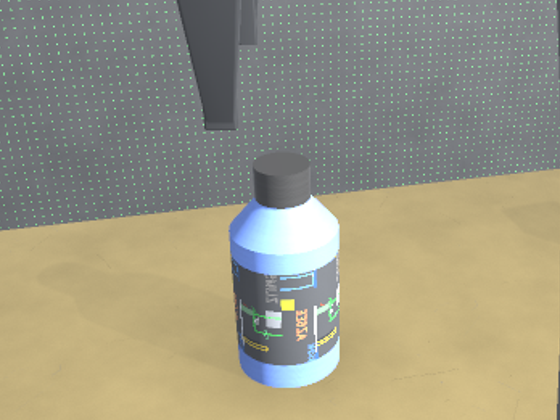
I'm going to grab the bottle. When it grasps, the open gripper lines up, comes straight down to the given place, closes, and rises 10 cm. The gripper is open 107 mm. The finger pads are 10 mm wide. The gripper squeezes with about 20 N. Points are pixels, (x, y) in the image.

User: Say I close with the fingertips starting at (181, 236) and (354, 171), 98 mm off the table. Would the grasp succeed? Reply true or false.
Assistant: true
